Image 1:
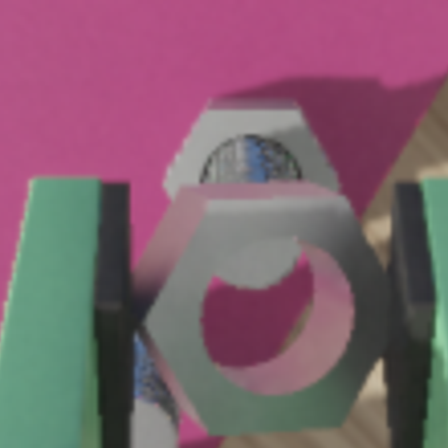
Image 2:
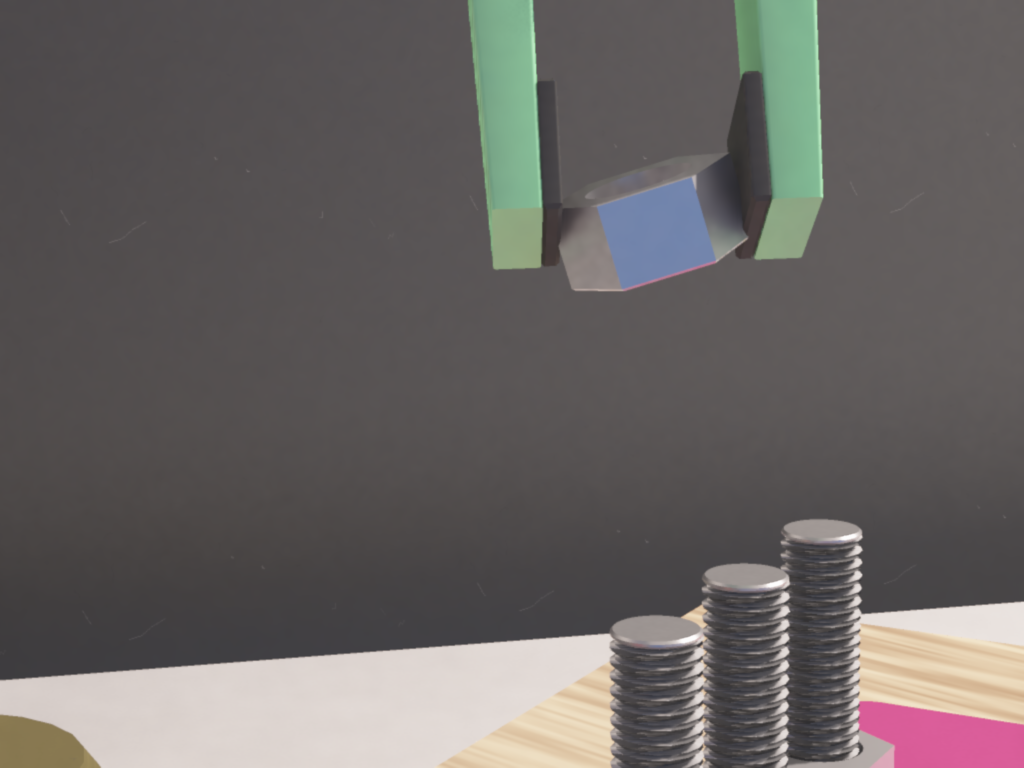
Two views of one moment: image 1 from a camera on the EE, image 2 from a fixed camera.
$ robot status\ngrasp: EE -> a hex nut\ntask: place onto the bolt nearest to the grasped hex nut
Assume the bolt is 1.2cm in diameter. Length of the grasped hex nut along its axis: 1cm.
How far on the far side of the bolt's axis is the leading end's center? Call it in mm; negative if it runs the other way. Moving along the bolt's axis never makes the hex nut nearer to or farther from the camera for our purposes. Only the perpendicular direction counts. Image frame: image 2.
-4.0
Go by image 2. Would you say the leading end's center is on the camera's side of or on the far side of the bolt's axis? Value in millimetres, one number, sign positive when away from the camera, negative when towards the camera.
-4.0
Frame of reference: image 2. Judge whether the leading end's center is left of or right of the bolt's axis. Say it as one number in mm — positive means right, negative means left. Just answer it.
0.9
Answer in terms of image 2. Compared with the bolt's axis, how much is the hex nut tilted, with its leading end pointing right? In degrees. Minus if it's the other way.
16
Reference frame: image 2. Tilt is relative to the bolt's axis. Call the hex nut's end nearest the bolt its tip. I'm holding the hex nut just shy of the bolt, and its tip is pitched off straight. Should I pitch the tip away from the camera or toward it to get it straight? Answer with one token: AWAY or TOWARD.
TOWARD
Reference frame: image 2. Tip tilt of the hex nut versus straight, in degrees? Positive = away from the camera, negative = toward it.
+4°
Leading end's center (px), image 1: (242, 294)
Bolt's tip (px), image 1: (250, 237)
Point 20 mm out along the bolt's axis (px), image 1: (250, 276)
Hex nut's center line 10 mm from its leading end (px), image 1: (277, 316)
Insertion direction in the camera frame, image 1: [0.02, -0.18, 0.98]
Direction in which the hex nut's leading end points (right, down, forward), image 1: [-0.26, -0.14, 0.95]
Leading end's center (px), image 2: (662, 263)
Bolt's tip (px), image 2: (656, 628)
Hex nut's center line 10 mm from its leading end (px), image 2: (638, 182)
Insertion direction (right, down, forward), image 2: [0.02, 0.98, 0.18]
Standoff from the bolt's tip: 45.8 mm
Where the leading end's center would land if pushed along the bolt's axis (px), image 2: (664, 638)
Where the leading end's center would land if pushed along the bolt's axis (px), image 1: (245, 200)
